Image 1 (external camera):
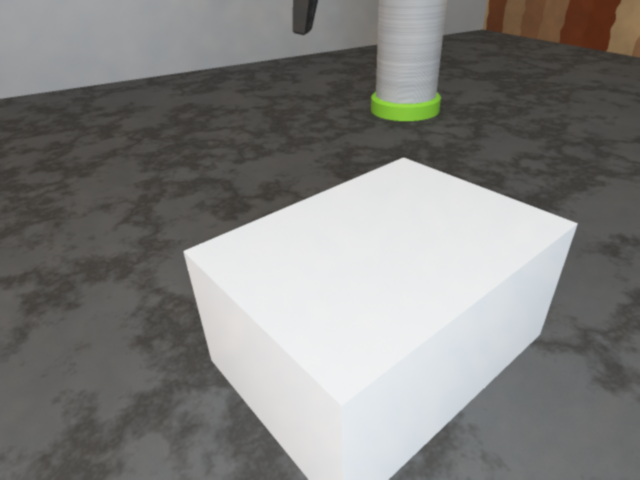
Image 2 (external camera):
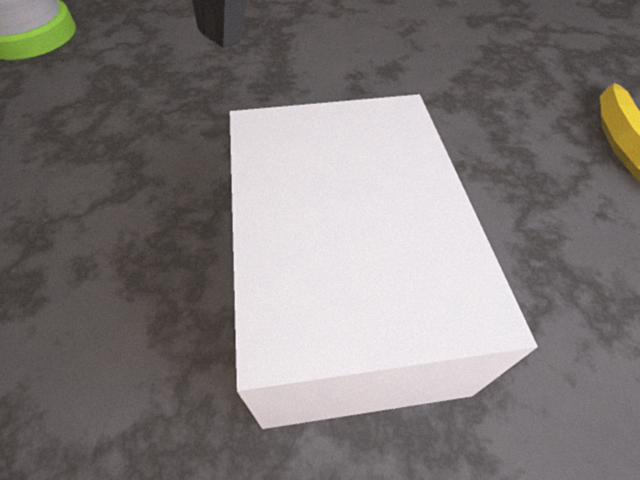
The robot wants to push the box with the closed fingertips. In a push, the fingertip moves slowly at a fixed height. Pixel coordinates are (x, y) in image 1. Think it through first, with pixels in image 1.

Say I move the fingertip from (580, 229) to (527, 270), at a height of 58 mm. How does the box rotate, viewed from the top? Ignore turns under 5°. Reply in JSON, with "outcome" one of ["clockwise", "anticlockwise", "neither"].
Center of mass: (380, 297)
Looking along the push, its line passes 49 mm left of the center of mass.
Pushing on the left turns it clockwise.
Answer: {"outcome": "clockwise"}
